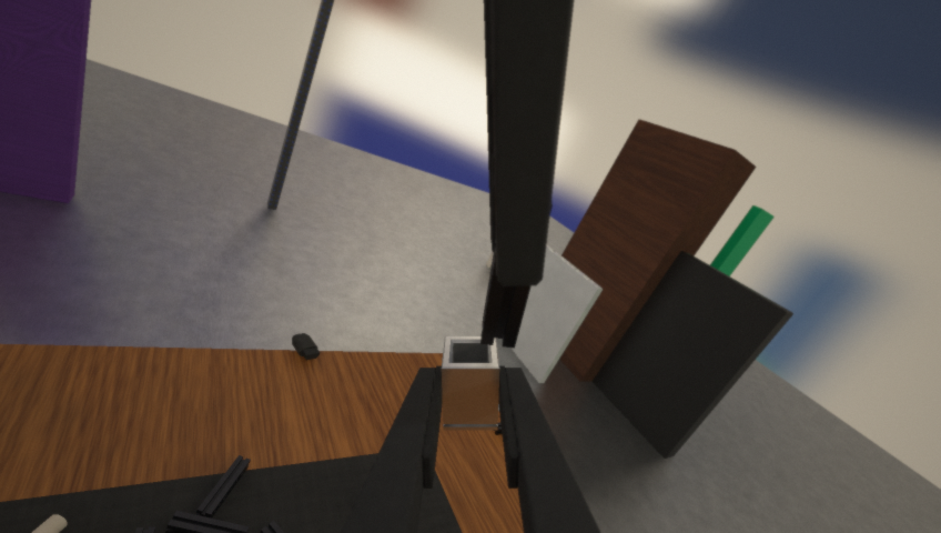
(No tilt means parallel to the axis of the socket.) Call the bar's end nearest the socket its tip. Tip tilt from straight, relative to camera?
19.3° away from the camera.

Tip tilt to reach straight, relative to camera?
19.3° toward the camera.

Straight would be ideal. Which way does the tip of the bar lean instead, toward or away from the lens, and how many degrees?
Away from the lens, 19.3°

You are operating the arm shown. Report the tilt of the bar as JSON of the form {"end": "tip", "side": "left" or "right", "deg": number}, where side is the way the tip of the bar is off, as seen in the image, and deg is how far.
{"end": "tip", "side": "left", "deg": 5.8}

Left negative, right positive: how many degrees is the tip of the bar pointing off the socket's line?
-5.8°

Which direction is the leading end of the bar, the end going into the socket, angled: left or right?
left

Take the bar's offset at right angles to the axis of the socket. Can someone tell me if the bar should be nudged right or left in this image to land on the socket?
It should be nudged left.

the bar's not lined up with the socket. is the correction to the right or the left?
to the left

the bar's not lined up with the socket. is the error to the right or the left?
to the right
